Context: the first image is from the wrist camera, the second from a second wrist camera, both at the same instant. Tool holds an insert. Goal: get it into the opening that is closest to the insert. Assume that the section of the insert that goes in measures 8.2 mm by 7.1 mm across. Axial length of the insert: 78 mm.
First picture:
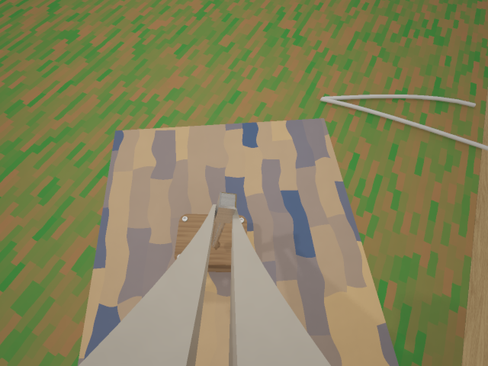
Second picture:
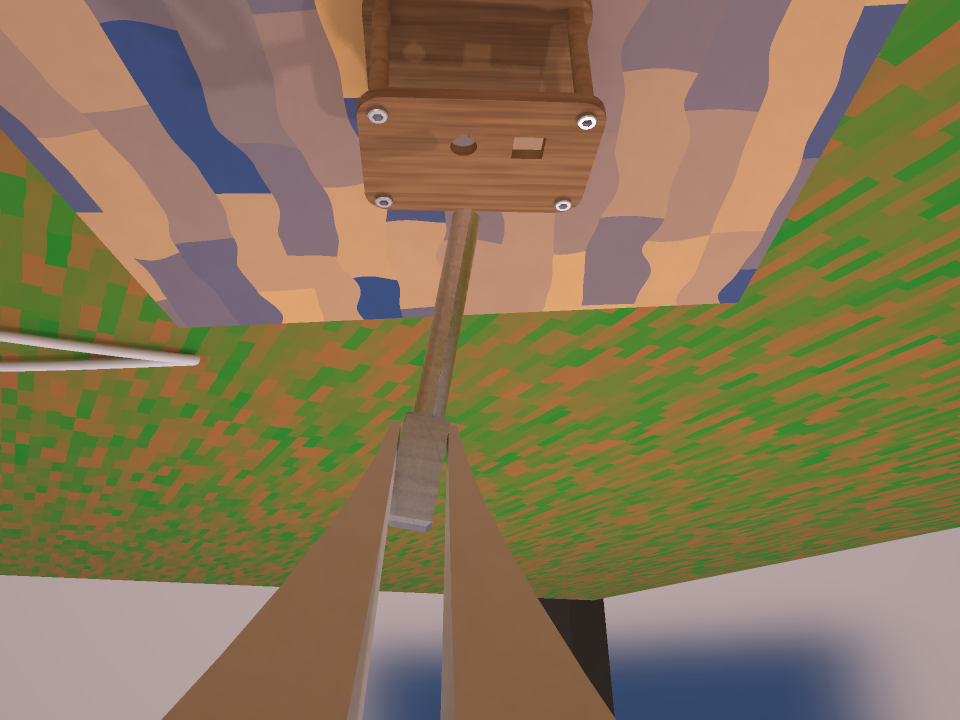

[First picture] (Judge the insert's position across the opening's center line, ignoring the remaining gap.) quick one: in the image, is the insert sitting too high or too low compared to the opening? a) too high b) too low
b
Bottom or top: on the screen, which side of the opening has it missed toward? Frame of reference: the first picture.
bottom
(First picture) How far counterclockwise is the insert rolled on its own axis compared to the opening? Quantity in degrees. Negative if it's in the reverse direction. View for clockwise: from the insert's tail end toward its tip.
-1
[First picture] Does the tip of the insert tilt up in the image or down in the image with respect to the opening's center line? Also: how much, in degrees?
Down, 3°
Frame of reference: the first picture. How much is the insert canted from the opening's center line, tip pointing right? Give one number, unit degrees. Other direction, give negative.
-10
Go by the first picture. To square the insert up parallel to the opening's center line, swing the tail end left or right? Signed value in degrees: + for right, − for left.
-10
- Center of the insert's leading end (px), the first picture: x=213, y=241
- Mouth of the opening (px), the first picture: x=216, y=244
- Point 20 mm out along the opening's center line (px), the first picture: x=214, y=238
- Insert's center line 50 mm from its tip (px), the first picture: x=221, y=218
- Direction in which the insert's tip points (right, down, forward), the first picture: [-0.20, 0.50, 0.84]
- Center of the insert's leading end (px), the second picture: x=466, y=217
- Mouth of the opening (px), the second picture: x=463, y=146
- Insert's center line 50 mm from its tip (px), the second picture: x=430, y=404
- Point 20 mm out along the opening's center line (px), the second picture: x=465, y=208
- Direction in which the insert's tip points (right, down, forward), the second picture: [0.15, -0.91, 0.37]
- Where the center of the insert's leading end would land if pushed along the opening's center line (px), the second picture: x=464, y=136
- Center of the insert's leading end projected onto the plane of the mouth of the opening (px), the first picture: x=215, y=249
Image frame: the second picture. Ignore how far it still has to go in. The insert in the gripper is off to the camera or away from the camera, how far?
To the camera, 4.2 mm.
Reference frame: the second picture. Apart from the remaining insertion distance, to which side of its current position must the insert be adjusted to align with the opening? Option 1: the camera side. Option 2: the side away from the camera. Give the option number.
2
